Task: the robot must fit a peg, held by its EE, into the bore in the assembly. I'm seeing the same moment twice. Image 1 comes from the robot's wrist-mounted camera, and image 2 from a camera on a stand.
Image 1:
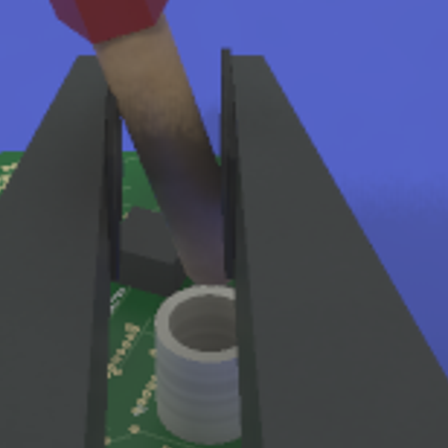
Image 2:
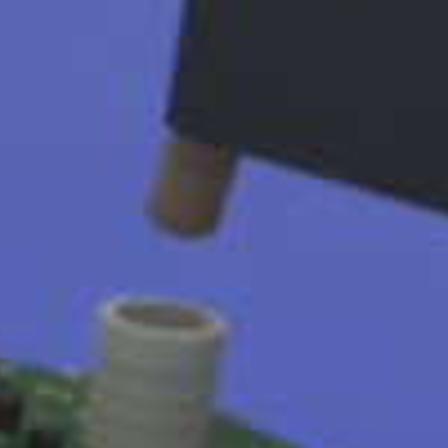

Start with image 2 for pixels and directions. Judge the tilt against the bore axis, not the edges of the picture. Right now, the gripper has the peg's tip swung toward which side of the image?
Left
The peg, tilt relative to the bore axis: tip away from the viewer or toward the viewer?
Away
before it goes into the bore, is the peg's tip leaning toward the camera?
no
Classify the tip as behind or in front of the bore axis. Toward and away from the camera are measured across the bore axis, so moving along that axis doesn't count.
Behind
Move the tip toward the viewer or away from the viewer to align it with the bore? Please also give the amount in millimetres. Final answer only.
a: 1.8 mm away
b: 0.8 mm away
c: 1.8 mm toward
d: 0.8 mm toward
d
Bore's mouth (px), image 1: [209, 322]
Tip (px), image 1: [217, 261]
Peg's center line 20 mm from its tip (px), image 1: [171, 140]
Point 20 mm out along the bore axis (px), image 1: [211, 188]
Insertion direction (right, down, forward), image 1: [-0.02, 0.78, 0.62]
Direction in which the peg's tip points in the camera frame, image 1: [0.23, 0.66, 0.72]
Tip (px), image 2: [179, 220]
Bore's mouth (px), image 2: [163, 316]
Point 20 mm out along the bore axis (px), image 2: [195, 115]
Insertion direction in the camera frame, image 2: [-0.10, 0.88, 0.46]
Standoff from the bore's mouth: 9.6 mm
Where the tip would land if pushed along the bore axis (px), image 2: [164, 314]
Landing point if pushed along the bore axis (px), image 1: [216, 322]
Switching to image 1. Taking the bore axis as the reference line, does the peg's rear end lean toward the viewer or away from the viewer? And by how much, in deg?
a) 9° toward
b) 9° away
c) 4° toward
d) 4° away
a
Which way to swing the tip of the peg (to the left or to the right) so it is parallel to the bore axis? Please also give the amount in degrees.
14° left
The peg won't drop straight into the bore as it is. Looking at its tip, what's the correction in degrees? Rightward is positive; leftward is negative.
-14°
